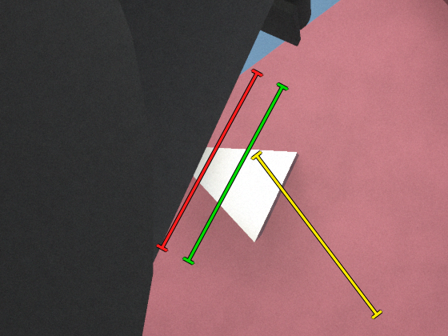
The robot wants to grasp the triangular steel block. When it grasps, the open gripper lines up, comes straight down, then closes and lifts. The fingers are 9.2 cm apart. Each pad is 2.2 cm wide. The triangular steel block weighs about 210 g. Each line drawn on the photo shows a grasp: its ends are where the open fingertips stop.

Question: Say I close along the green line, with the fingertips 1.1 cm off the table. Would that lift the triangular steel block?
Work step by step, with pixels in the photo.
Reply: Open fingertips: (188, 260) and (282, 86)
Way in: clear.
The fingers overlap it by 1.2 cm from their tips.
Width at the pads: 3.3 cm
Once gripped, the pads press on it about 20° from head-on.
Weight: about 210 g
Center of mass: (243, 179), 0.4 cm horizontally from the middle of where it's gripped
The pads can hold that.
Answer: Yes
